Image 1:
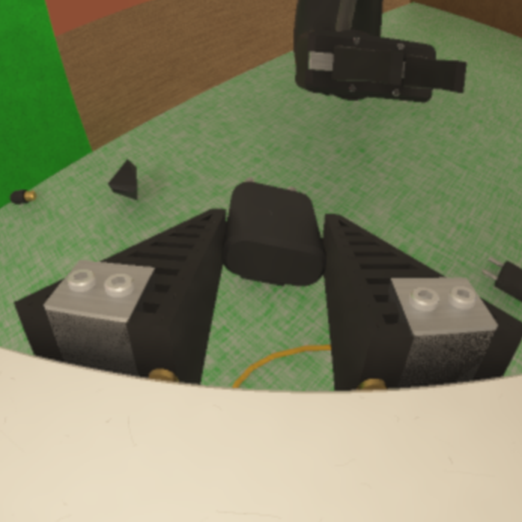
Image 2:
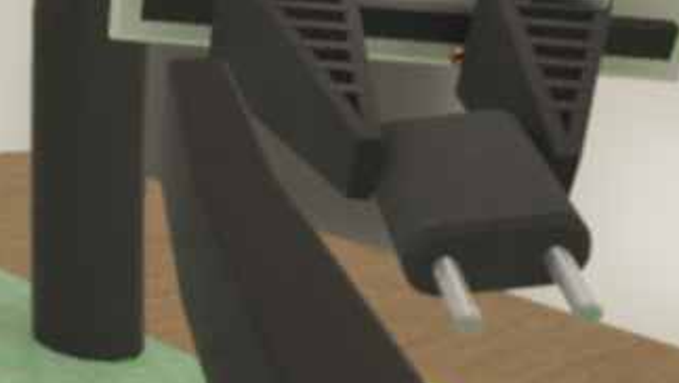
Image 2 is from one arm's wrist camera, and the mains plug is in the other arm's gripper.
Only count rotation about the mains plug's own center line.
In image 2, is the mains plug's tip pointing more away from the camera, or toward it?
Toward

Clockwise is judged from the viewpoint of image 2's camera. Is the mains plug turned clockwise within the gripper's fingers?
No

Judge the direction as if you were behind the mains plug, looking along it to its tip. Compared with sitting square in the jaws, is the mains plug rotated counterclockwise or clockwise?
Clockwise
